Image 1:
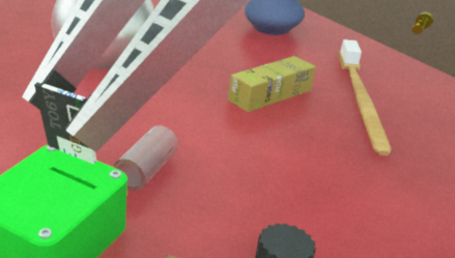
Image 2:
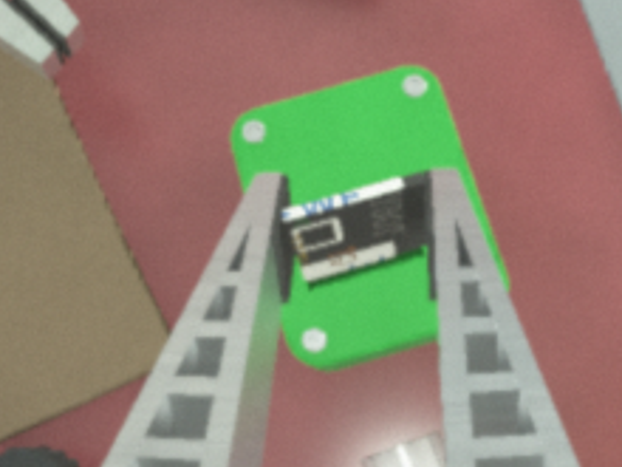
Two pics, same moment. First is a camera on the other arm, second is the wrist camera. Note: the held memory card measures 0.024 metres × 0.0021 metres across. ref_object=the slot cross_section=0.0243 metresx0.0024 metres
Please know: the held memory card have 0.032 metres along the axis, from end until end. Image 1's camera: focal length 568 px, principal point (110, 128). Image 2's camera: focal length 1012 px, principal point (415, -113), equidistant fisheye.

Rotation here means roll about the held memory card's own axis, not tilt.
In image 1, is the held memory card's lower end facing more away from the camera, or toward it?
Away

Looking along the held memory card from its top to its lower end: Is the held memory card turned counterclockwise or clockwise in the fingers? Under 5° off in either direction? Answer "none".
Counterclockwise

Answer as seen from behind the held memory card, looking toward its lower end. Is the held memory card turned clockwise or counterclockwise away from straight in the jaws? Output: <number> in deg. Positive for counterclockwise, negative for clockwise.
16

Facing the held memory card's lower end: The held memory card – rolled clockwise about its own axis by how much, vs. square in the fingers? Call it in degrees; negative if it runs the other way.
16

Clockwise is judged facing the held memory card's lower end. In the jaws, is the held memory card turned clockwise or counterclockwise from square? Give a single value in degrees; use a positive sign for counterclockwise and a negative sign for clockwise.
-16
